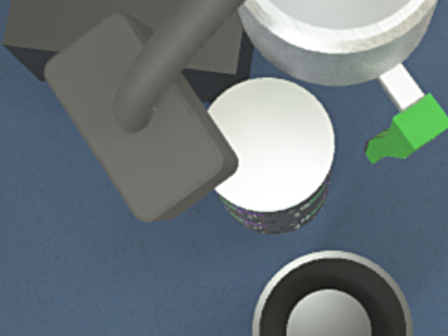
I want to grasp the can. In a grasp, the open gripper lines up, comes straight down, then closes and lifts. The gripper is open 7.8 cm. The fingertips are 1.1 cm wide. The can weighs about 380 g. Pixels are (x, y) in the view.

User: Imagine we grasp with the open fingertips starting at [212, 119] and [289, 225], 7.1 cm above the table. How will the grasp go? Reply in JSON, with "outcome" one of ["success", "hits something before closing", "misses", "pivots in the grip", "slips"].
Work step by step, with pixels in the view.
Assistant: Way in: clear.
The fingers overlap it by 3.9 cm from their tips.
Width at the pads: 7.1 cm
Once gripped, the pads press on it about 15° from head-on.
Weight: about 380 g
Center of mass: [270, 163], 1.4 cm horizontally from the middle of where it's gripped
The pads can hold that.
Answer: {"outcome": "success"}
